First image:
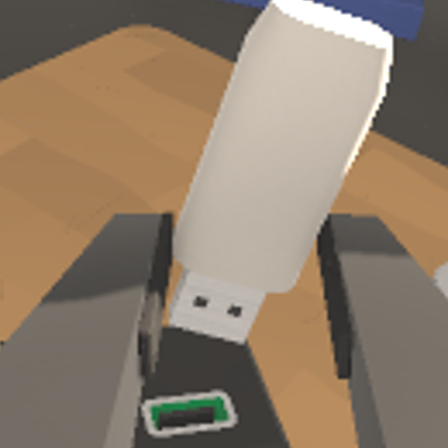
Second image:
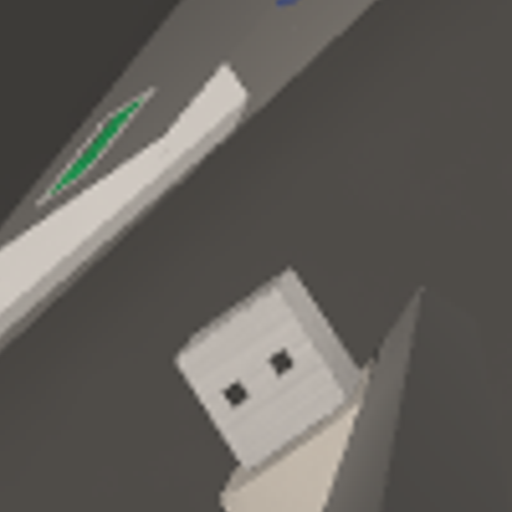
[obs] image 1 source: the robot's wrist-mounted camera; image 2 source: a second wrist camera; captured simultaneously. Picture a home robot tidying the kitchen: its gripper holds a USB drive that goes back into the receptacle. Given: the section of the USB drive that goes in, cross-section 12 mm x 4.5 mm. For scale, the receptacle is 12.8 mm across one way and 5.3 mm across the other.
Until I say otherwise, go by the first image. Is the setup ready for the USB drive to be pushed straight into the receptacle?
Not yet. Swing the USB drive's rear end 9.5° left and 7.4° to the near side, pivoting on its tip. Twist it 16.8° counterclockwise, as seen from its rear end. Then slide it straight in.
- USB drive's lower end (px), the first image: [205, 325]
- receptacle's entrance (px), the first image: [189, 413]
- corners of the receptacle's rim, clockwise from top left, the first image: [148, 405], [221, 396], [230, 420], [155, 431]
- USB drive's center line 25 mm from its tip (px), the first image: [262, 190]
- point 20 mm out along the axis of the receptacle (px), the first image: [206, 328]
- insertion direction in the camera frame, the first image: [-0.16, 0.76, 0.62]
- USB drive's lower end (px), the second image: [233, 312]
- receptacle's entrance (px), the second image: [96, 145]
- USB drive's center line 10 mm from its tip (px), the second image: [293, 405]
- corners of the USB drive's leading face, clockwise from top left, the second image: [192, 335], [291, 265], [275, 287], [172, 360]
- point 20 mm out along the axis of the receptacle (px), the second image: [229, 311]
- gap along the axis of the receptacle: 20.2 mm
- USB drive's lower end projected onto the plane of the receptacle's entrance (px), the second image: [98, 144]
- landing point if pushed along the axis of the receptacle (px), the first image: [189, 412]
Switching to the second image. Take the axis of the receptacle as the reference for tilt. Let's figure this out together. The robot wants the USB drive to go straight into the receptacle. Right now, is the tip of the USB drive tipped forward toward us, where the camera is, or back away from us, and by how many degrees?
Forward toward us, 10.7 degrees.
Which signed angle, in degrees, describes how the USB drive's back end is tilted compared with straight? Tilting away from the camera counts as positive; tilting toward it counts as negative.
+10.7°
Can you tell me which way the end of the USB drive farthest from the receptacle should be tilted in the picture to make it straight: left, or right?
Right
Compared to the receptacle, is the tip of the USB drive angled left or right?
Right.
